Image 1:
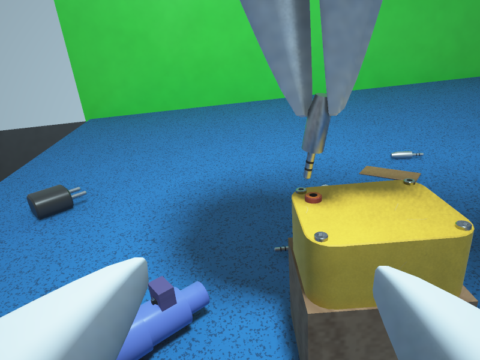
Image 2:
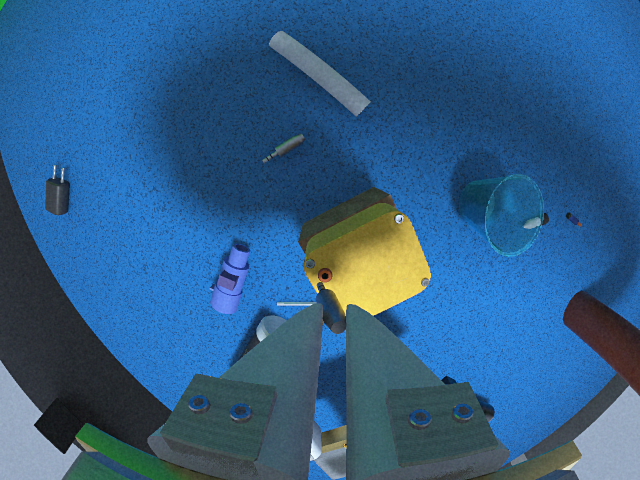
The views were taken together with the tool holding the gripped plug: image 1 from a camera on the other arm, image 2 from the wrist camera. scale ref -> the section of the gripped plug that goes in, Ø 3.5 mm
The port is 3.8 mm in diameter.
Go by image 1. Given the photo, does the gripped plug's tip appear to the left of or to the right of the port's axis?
left

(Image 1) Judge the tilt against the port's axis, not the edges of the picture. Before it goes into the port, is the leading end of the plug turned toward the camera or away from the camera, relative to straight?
away

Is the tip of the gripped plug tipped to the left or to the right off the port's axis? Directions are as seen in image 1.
left
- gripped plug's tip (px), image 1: [306, 177]
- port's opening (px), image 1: [313, 195]
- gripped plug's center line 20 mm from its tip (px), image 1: [315, 136]
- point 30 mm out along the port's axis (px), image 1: [313, 131]
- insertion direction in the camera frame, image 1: [0.09, 0.92, 0.38]
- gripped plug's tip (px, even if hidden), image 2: [319, 284]
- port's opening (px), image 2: [325, 276]
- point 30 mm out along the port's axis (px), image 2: [326, 304]
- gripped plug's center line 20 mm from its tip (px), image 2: [328, 304]
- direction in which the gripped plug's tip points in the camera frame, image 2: [-0.20, -0.30, 0.94]
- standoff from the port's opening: 8.6 mm
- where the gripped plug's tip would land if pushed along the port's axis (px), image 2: [319, 277]
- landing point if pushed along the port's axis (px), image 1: [306, 194]

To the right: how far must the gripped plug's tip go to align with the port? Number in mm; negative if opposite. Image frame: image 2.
2.8

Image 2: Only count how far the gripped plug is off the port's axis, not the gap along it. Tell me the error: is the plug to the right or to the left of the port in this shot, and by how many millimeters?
To the left, 2.8 millimeters
